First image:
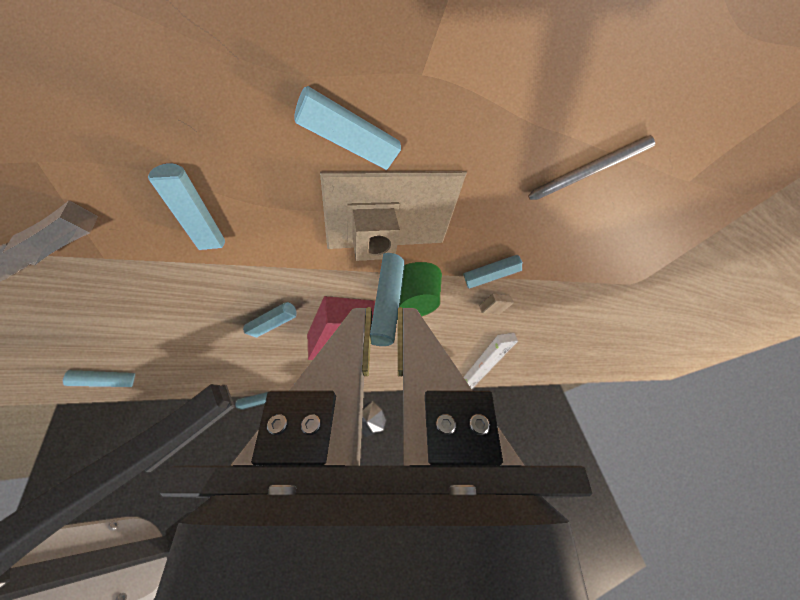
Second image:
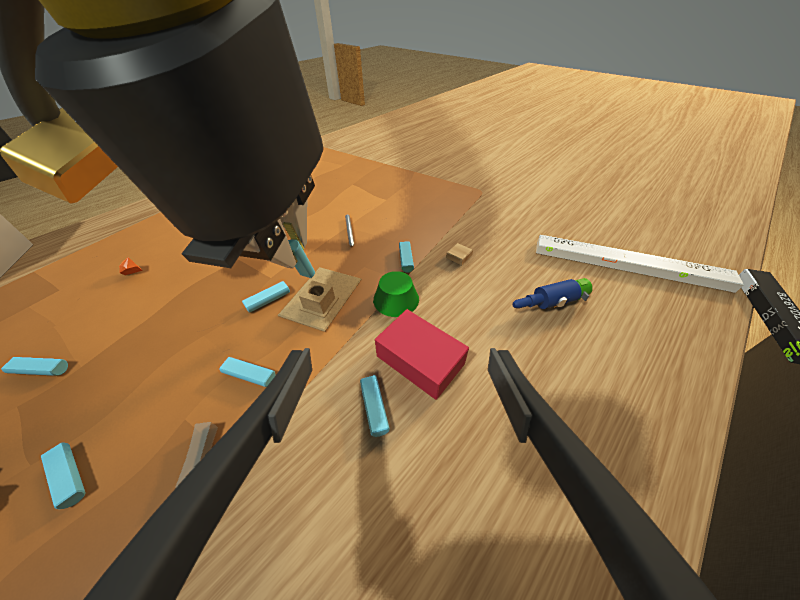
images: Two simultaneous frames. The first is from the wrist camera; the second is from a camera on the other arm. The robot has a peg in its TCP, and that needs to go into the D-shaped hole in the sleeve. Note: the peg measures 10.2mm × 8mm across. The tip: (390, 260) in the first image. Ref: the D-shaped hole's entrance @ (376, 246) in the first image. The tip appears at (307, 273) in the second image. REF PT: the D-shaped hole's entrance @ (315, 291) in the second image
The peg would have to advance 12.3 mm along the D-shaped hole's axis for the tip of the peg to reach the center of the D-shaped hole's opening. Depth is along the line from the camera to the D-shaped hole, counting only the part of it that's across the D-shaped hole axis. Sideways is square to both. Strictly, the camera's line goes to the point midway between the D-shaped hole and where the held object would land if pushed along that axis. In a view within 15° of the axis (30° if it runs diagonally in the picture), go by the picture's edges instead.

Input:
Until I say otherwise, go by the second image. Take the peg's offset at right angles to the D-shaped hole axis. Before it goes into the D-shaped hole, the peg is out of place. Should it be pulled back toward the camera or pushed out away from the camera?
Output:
Pulled back
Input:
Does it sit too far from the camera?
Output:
Yes.
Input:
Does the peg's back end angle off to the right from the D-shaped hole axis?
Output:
No
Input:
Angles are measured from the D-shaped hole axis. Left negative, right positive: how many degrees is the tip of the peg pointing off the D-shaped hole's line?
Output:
8°
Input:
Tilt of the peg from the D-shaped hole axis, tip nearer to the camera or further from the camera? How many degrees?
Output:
Further, 15 degrees
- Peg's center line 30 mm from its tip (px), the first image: (379, 333)
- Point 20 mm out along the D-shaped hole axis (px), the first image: (385, 285)
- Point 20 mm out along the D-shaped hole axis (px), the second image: (309, 269)
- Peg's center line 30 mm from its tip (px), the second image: (292, 248)
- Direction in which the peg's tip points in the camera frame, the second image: [0.04, 0.44, 0.90]
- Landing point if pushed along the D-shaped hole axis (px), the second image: (311, 286)
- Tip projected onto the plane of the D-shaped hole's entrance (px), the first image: (385, 236)
